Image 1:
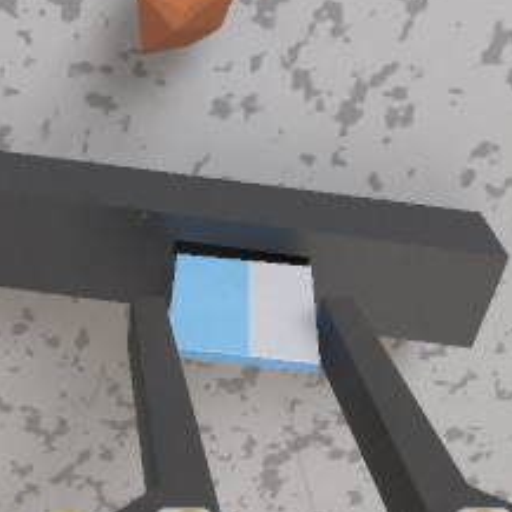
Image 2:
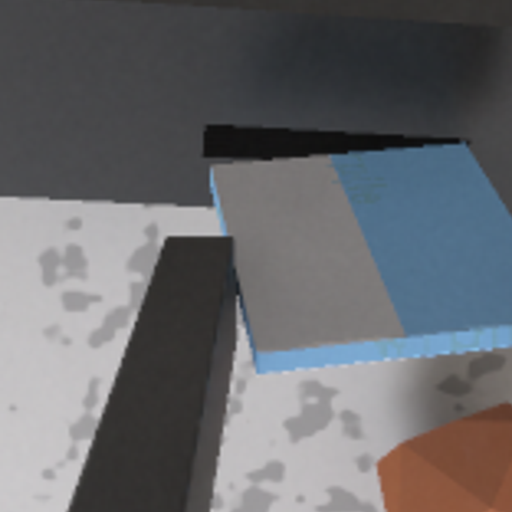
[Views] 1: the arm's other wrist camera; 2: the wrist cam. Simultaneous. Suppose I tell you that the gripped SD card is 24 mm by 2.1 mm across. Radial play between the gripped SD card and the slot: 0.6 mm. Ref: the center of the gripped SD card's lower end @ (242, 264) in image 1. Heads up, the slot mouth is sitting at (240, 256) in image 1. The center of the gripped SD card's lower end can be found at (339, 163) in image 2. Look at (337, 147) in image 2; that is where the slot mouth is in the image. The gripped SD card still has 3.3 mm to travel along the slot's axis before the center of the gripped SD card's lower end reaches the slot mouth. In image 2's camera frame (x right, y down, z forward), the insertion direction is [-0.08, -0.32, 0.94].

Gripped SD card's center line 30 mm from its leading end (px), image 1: (241, 353)
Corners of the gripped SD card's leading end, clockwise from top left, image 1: (177, 253), (311, 266), (309, 276), (176, 263)
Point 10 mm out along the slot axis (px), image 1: (246, 283)
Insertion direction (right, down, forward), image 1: [0.08, -0.54, 0.84]
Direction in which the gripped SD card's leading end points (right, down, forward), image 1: [0.20, -0.53, 0.82]
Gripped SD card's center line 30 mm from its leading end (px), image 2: (412, 332)
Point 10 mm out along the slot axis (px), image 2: (344, 195)
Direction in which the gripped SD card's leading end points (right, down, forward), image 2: [-0.20, -0.32, 0.93]
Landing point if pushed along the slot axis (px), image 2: (336, 148)
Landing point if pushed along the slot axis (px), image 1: (240, 256)

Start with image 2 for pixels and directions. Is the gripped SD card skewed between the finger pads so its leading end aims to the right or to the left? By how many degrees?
Left, 12 degrees

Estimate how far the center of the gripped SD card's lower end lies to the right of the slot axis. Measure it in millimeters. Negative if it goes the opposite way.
0

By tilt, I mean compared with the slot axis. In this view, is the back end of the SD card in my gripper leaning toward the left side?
No

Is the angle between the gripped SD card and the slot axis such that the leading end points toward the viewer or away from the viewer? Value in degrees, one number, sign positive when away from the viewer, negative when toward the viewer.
-1

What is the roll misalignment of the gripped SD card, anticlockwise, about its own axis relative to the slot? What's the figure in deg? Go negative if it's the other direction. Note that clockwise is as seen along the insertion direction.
+6
